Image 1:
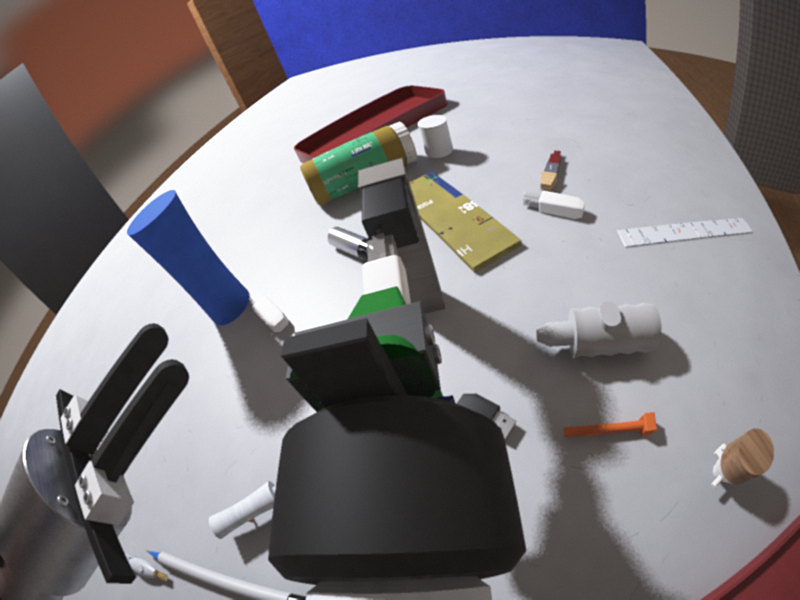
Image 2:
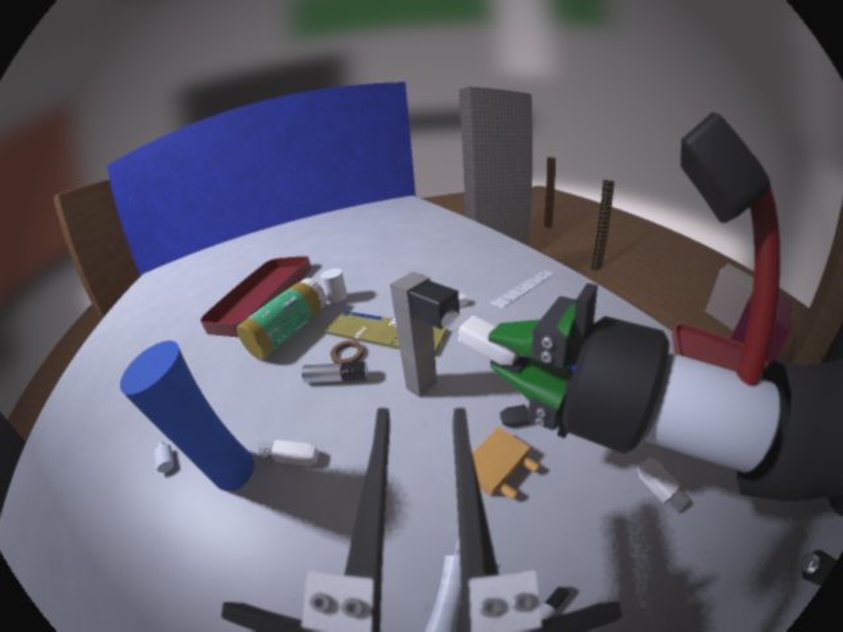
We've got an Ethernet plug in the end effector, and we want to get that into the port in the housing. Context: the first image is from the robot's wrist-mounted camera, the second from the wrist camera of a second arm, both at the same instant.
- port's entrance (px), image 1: (391, 232)
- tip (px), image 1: (381, 242)
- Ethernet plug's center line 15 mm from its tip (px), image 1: (384, 267)
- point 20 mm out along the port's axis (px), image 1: (394, 262)
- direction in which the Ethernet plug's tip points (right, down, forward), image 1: [-0.11, -0.82, 0.57]
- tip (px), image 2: (447, 317)
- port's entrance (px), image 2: (450, 310)
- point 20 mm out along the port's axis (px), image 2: (475, 320)
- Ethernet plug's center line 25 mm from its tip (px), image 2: (479, 335)
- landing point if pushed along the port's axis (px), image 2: (444, 316)
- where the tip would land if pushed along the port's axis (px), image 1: (381, 239)
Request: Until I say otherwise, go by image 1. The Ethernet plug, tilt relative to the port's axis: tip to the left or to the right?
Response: left
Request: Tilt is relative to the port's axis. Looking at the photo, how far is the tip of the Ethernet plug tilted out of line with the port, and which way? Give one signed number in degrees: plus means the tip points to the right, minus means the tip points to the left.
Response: -1.9°
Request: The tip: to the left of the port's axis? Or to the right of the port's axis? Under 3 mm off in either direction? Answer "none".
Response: left
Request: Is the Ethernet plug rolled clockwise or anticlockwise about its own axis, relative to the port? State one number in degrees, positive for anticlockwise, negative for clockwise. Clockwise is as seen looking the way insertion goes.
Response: 0.9
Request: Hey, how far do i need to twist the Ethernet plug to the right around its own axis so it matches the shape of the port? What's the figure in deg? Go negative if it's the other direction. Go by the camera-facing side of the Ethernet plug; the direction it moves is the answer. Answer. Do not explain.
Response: 0.9
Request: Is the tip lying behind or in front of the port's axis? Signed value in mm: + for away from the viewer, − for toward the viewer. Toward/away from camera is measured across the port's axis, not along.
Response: 4
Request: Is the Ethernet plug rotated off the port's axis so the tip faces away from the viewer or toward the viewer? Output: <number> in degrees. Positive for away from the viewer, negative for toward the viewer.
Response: -6.0
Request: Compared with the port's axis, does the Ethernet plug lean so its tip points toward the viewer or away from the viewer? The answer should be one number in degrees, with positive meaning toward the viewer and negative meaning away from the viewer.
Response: 6.0
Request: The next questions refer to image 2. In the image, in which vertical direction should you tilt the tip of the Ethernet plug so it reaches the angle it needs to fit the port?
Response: Down
